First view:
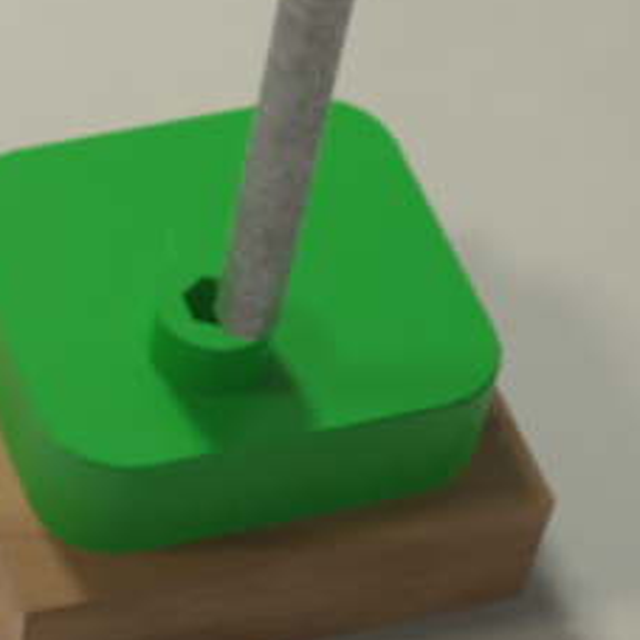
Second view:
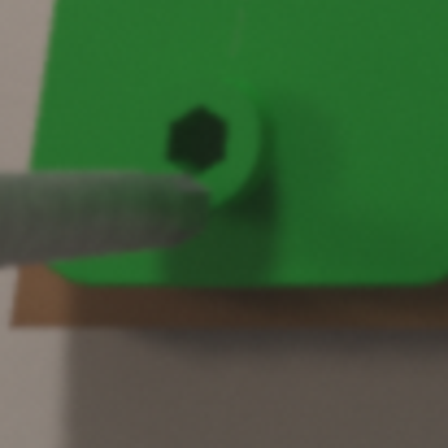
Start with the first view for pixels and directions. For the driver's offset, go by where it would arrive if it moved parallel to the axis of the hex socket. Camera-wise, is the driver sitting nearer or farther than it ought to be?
nearer

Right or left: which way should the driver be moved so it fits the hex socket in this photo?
left

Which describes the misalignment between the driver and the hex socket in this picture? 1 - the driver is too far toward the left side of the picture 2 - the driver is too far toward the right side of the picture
2
